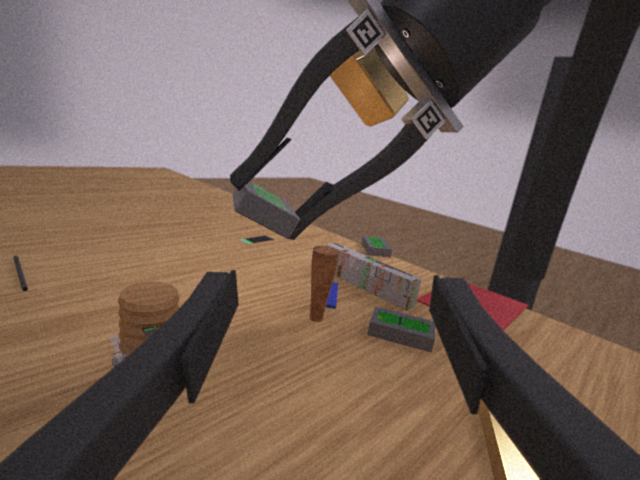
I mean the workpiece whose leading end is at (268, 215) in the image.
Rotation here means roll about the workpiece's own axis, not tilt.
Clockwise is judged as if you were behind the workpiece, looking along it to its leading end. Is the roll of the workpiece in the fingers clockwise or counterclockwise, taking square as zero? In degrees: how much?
clockwise, 16°

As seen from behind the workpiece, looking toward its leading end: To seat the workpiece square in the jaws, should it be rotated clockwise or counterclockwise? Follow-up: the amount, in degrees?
counterclockwise, 16°

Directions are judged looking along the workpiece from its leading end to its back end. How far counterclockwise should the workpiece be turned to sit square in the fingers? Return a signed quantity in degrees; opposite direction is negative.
-16
